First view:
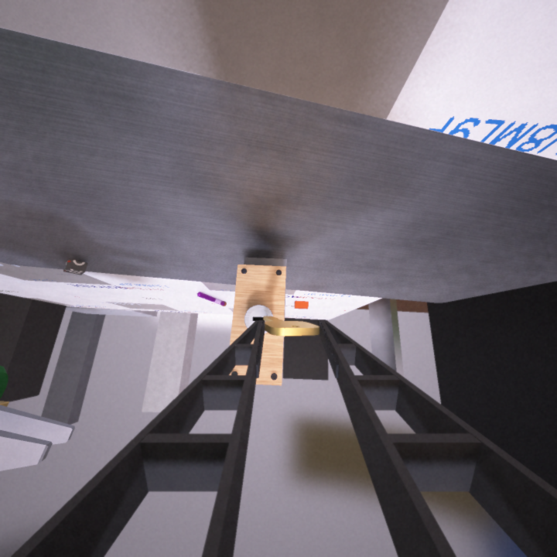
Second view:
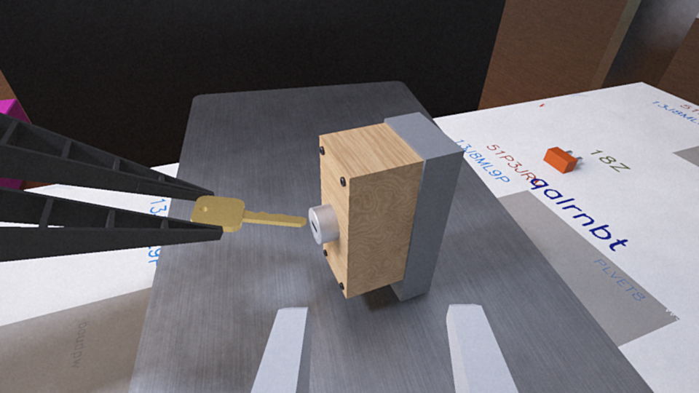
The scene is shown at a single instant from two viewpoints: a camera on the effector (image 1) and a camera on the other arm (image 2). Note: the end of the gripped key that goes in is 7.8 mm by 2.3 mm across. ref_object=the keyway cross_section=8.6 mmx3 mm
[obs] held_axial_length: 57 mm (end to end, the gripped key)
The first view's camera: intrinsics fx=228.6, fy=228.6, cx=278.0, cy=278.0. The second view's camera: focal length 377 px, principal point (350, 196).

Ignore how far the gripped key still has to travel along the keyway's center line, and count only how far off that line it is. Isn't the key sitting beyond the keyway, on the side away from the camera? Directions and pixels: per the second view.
Yes

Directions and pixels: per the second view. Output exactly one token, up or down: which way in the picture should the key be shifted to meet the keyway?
down

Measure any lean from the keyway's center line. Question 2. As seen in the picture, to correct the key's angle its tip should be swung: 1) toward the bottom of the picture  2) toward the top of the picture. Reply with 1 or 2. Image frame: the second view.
2

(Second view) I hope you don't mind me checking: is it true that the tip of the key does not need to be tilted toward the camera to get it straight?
Yes
